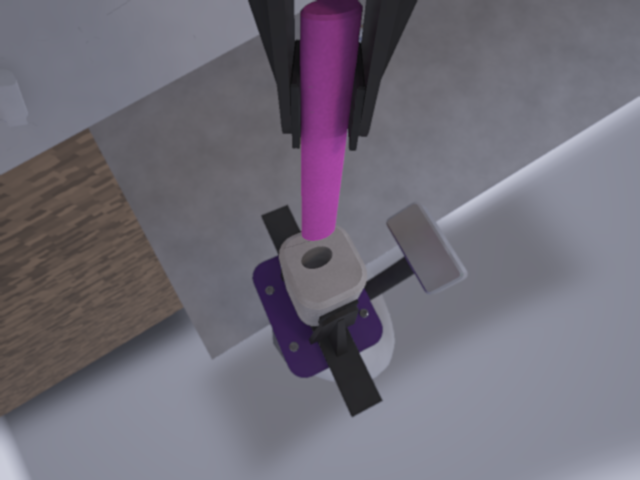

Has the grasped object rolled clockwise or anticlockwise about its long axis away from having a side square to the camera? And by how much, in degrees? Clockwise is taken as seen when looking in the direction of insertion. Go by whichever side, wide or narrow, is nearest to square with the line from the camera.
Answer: anticlockwise, 28 degrees
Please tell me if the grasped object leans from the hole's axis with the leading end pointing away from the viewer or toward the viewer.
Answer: toward
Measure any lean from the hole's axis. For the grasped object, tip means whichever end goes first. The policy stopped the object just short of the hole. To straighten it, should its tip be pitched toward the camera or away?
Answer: Its tip should be pitched away from the camera.
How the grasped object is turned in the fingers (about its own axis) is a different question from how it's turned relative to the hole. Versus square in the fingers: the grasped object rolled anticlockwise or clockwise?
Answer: anticlockwise
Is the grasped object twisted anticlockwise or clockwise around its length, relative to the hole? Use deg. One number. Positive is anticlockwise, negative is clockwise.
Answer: 0
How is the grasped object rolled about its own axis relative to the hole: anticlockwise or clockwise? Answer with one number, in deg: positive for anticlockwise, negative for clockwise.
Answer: 0
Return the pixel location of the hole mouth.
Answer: (316, 257)
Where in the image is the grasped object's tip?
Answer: (318, 231)
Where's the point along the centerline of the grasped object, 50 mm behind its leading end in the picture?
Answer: (327, 83)
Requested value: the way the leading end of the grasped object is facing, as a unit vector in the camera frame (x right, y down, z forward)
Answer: [-0.04, 0.56, 0.83]
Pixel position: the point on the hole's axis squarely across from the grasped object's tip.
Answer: (318, 231)
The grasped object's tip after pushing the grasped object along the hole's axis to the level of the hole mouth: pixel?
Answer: (316, 257)
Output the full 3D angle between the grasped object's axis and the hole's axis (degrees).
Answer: 11 degrees
